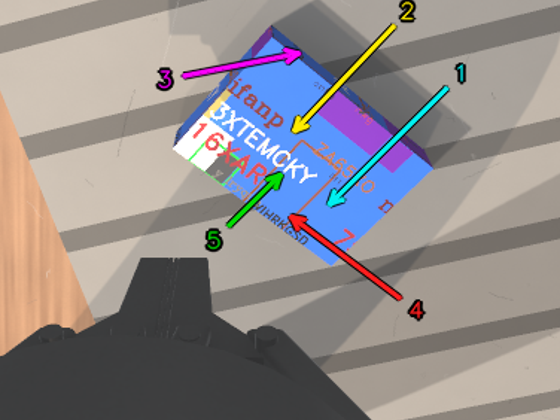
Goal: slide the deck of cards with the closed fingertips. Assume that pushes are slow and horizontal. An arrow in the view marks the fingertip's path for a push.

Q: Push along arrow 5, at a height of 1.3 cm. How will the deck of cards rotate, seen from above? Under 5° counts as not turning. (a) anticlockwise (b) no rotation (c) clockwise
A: b
